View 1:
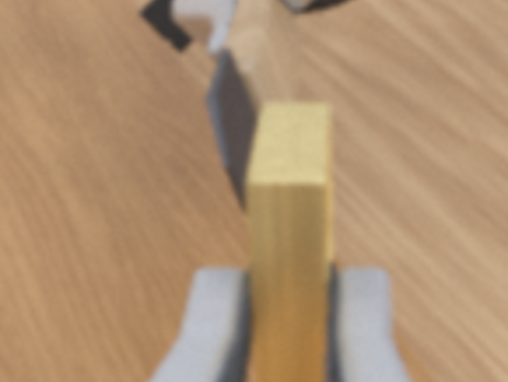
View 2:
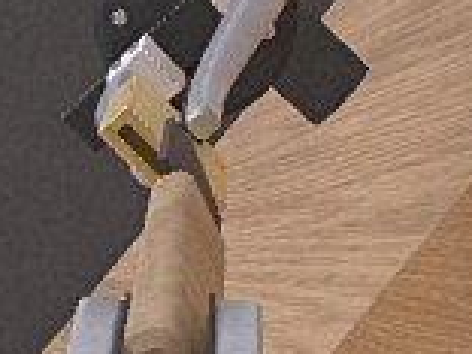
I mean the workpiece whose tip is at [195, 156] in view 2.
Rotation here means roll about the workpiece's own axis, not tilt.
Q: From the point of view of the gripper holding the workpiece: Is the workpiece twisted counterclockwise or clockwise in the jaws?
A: counterclockwise

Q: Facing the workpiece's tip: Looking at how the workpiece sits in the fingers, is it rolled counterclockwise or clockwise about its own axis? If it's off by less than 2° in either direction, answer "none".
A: clockwise

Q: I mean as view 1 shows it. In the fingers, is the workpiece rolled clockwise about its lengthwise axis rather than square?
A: yes

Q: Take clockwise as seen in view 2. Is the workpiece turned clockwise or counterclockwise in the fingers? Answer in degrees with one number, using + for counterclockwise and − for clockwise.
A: 24
